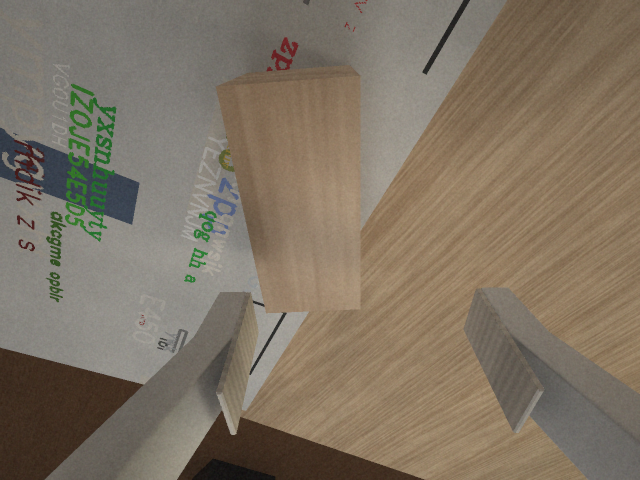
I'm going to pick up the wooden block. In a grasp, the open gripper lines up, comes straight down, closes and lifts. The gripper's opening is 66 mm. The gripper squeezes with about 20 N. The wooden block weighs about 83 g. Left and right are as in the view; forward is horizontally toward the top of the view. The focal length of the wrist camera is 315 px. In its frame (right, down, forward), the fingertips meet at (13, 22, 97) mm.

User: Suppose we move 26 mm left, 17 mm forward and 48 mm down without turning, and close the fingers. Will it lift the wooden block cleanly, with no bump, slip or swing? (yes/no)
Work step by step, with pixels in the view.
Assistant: Open fingertips: (210, 197) and (370, 193)
Their height above the table: 17 mm
Way in: clear.
The fingers overlap it by 26 mm from their tips.
Width at the pads: 38 mm
Once gripped, the pads press on it head-on.
Weight: about 83 g
Center of mass: (305, 194), 2 mm horizontally from the middle of where it's gripped
The pads can hold that.
Answer: yes
